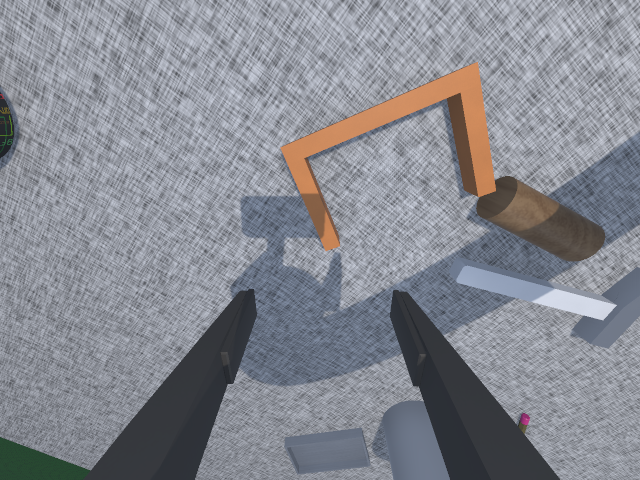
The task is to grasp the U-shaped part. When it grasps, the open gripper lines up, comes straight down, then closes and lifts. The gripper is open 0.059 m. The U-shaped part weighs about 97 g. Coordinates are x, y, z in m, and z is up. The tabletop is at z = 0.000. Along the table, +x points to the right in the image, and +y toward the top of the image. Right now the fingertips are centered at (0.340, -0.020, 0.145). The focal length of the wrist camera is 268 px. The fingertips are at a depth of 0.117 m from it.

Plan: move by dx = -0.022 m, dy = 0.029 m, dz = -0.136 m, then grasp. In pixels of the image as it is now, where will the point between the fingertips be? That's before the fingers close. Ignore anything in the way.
(297, 176)

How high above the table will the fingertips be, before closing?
0.010 m

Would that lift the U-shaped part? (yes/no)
yes

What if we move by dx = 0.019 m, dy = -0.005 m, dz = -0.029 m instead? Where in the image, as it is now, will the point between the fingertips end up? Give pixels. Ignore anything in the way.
(359, 277)

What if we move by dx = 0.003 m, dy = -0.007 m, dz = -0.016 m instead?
(329, 293)

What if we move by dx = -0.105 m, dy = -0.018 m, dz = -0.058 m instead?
(165, 269)

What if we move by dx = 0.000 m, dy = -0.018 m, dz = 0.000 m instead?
(323, 334)
